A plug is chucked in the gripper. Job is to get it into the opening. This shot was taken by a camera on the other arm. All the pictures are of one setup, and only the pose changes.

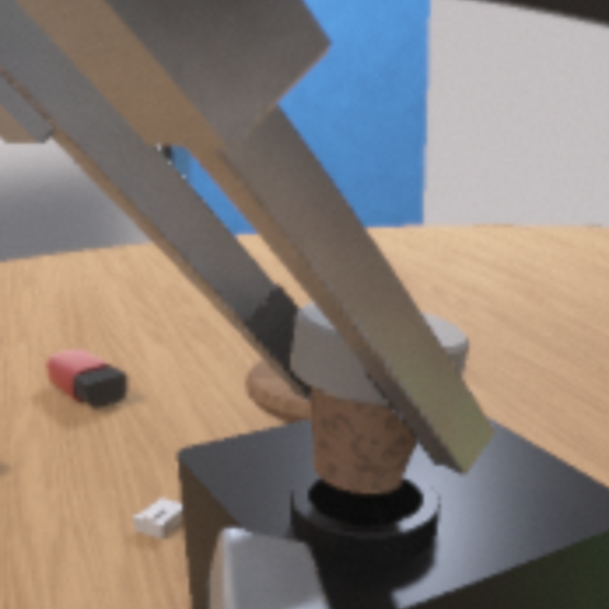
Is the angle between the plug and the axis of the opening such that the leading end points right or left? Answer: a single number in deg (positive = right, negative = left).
-7
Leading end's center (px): (357, 472)

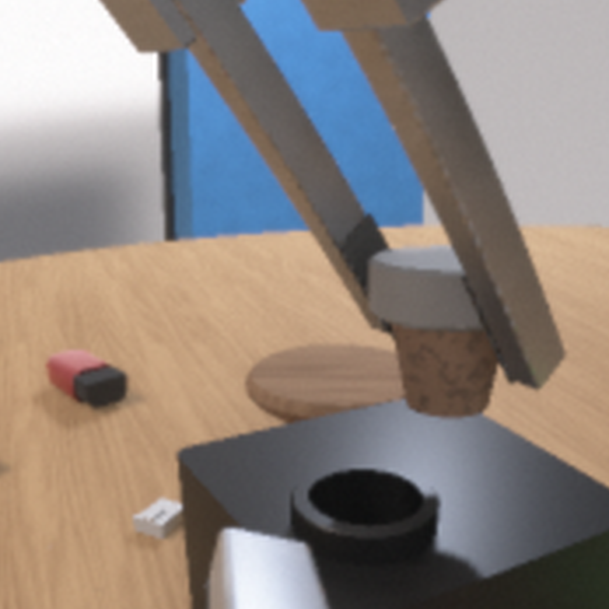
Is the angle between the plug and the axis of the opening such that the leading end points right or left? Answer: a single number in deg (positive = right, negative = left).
3
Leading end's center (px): (447, 403)

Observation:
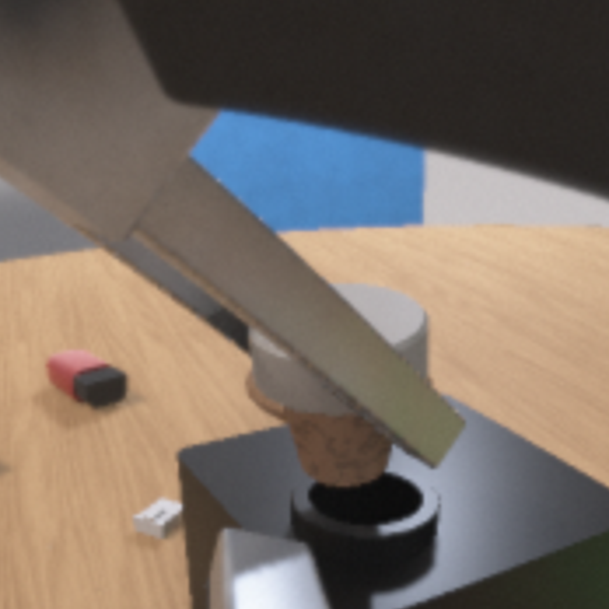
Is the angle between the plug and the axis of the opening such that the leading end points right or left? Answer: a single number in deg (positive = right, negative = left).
3
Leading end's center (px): (345, 459)

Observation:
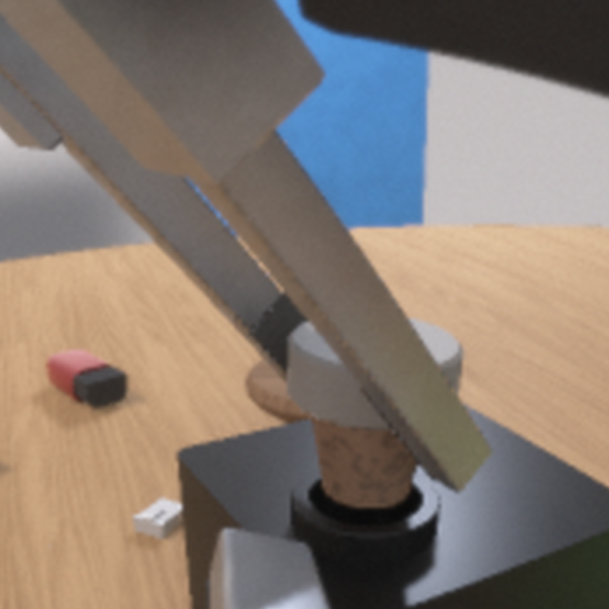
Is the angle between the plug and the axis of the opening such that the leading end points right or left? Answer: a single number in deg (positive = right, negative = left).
-2
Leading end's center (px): (366, 485)

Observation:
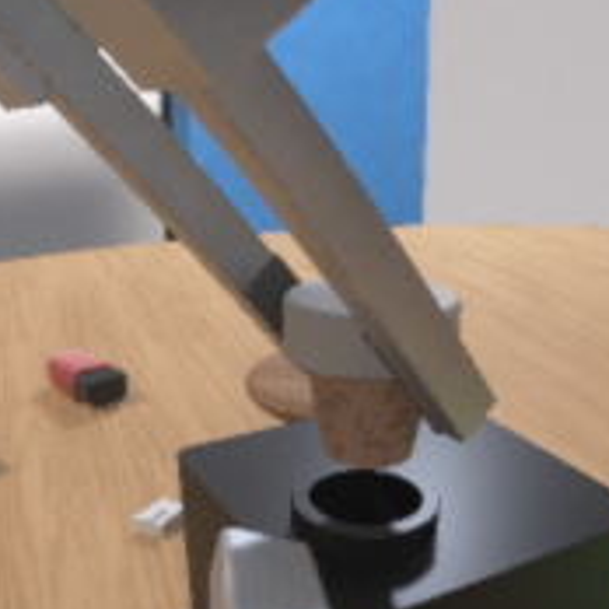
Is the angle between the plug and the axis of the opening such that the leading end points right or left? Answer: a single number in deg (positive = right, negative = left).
0
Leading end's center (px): (367, 449)

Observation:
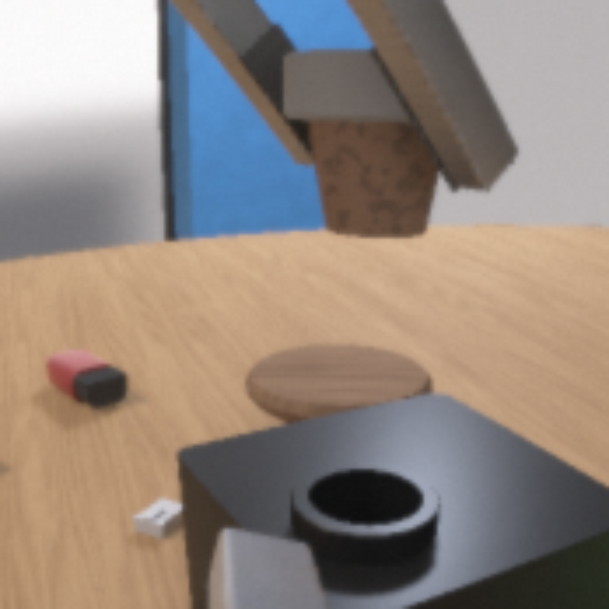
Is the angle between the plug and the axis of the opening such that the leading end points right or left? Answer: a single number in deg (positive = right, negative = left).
0
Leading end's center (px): (375, 229)

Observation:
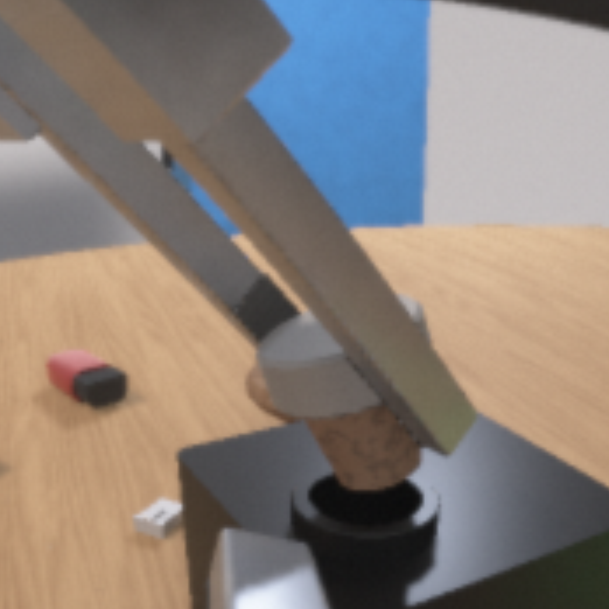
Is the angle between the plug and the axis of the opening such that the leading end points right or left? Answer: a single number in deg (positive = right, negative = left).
17
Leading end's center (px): (380, 466)

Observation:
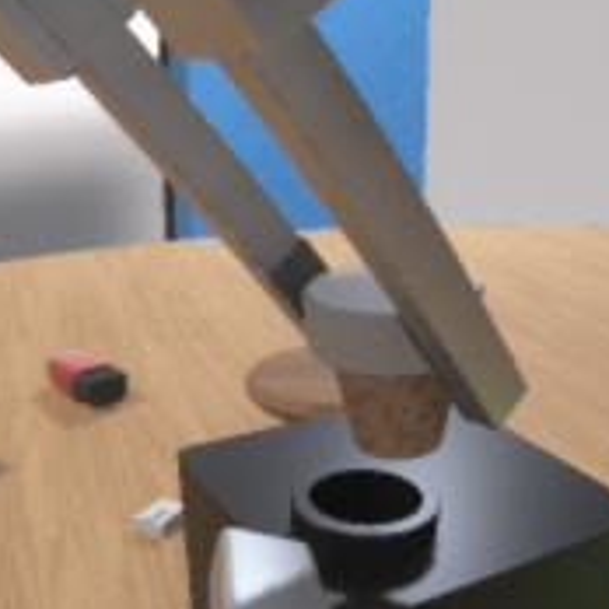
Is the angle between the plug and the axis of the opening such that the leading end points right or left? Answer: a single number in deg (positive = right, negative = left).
4
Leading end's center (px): (398, 437)
